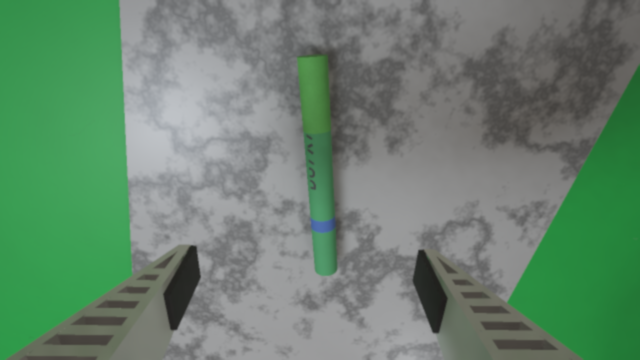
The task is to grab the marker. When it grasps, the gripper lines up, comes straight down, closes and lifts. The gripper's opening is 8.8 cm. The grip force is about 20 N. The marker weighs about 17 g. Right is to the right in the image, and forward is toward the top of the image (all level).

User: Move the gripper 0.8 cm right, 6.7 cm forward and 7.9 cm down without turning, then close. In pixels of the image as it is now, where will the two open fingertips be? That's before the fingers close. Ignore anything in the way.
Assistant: (242, 66) and (404, 72)

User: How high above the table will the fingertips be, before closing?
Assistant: 0.6 cm

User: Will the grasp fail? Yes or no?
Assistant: No

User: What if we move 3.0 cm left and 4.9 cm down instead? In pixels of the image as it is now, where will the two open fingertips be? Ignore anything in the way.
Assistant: (171, 203) and (335, 207)

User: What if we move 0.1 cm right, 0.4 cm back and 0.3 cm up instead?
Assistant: (199, 273) and (417, 277)

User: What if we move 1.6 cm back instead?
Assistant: (204, 292) and (410, 295)

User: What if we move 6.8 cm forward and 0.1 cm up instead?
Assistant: (166, 89) and (440, 98)

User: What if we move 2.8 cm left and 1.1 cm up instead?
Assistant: (113, 281) and (349, 285)

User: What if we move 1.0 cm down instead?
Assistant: (206, 246) and (408, 250)

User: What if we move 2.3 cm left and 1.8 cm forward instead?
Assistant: (131, 223) and (361, 227)
